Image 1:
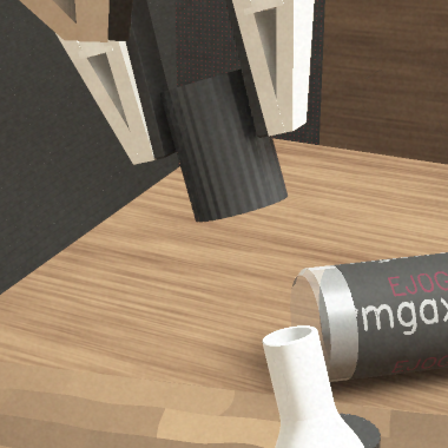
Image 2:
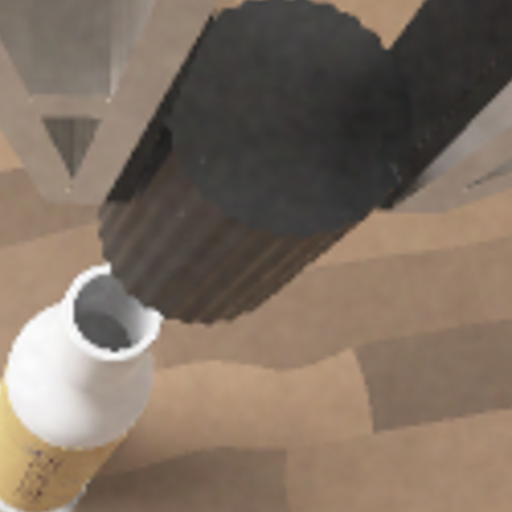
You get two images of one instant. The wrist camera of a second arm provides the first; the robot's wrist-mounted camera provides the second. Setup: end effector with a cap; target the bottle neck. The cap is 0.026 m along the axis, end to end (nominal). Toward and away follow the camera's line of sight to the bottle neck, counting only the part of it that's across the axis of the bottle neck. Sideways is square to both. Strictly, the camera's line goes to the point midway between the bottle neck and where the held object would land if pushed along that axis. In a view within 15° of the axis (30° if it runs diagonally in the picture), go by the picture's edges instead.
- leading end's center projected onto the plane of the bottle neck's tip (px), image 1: (272, 337)
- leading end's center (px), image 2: (197, 226)
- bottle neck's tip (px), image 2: (113, 311)
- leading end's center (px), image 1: (241, 208)
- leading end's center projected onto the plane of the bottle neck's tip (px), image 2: (145, 311)
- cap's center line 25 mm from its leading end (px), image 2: (286, 119)
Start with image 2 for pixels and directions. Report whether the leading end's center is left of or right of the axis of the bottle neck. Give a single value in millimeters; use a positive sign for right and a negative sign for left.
+3.1
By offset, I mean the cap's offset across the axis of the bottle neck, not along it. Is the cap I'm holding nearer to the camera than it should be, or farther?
It's farther than it should be.
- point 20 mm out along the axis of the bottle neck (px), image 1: (266, 238)
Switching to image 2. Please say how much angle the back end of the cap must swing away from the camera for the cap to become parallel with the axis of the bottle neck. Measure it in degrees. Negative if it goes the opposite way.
+1
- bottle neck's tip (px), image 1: (289, 335)
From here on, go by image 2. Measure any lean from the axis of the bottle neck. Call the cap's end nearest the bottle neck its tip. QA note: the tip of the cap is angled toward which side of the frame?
Left
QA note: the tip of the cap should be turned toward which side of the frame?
Right
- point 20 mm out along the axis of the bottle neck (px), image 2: (145, 251)
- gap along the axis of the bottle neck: 26.7 mm
